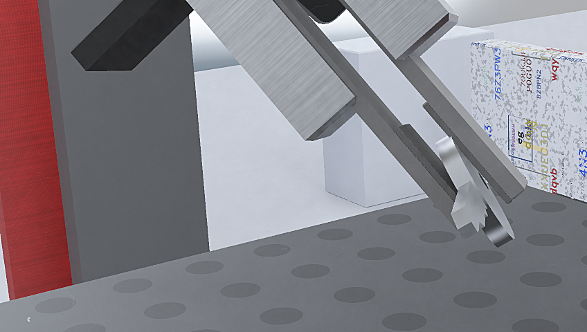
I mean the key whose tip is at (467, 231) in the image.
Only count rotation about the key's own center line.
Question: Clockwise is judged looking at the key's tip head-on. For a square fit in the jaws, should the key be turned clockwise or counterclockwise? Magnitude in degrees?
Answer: counterclockwise, 10 deg
